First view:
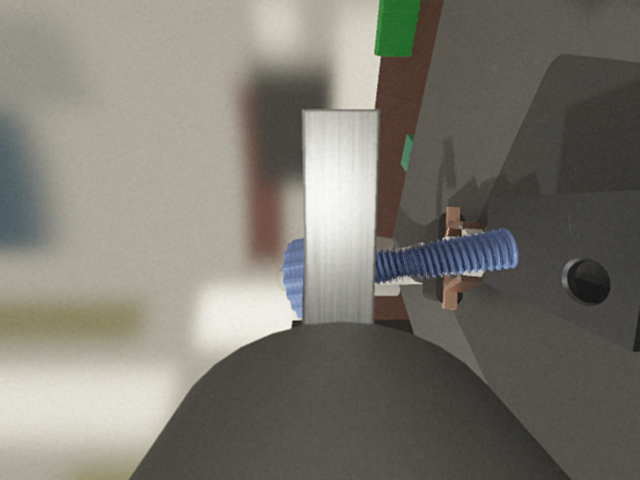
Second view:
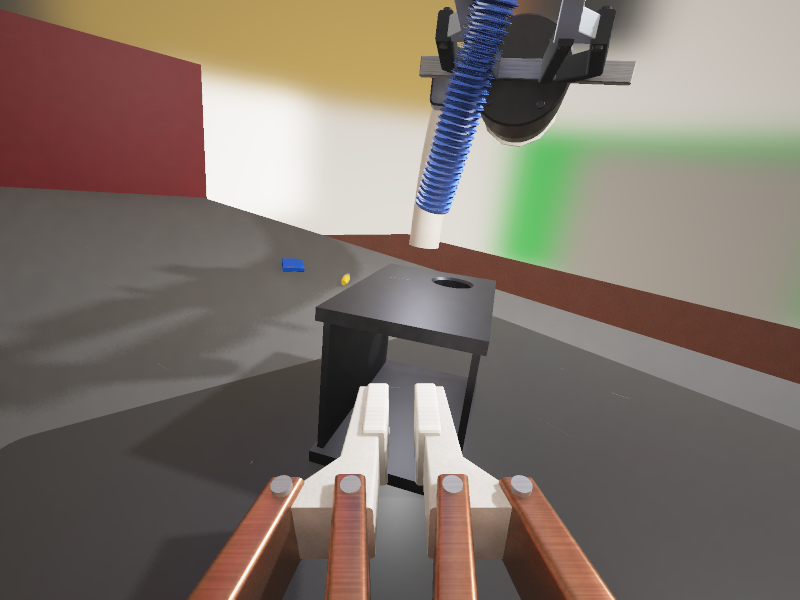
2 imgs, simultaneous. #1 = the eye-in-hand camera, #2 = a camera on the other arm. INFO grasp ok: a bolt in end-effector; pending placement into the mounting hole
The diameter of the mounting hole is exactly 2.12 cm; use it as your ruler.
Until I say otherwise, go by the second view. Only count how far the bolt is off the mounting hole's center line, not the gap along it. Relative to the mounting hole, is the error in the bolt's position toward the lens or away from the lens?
Away from the lens
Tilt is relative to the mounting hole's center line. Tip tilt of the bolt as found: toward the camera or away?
As found, the tip is tilted 18° away from the camera.
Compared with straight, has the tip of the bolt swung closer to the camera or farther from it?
farther
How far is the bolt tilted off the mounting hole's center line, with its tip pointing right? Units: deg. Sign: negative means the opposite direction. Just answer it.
-10
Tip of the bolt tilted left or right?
Left
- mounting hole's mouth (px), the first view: (584, 281)
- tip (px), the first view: (509, 247)
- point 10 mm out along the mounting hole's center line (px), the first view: (563, 281)
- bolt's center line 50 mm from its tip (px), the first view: (402, 263)
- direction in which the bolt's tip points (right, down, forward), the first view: [0.93, -0.18, -0.31]
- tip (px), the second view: (432, 206)
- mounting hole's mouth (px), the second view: (452, 282)
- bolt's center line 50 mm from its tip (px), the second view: (462, 107)
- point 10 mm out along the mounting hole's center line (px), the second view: (455, 265)
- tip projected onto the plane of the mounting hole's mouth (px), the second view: (423, 276)
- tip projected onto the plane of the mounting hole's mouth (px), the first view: (591, 247)
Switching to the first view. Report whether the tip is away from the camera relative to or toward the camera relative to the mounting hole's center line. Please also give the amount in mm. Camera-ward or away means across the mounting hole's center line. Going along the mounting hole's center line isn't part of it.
toward, 5.3 mm
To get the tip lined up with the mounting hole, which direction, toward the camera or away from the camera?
away
